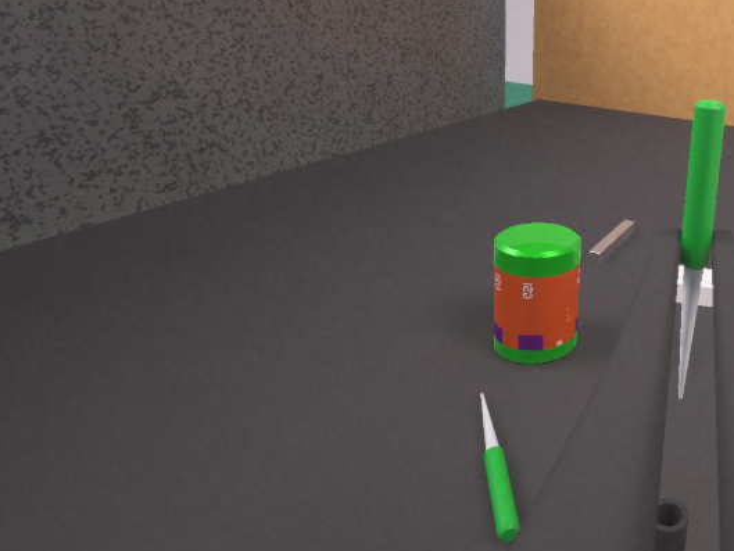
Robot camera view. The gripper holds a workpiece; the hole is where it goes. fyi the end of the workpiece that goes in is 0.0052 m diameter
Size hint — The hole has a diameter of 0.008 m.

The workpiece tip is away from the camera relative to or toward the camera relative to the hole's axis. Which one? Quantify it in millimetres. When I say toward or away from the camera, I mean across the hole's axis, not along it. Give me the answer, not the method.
Away, 1 mm
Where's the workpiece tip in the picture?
[680, 397]
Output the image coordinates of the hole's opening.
[668, 514]
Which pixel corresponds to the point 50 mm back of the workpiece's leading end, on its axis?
[698, 221]
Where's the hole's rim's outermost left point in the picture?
[654, 513]
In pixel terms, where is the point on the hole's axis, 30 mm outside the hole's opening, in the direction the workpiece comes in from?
[677, 424]
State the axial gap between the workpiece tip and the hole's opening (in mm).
38 mm
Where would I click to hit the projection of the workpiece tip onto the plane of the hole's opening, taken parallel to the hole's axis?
[668, 512]
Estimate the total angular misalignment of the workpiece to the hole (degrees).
0.1°
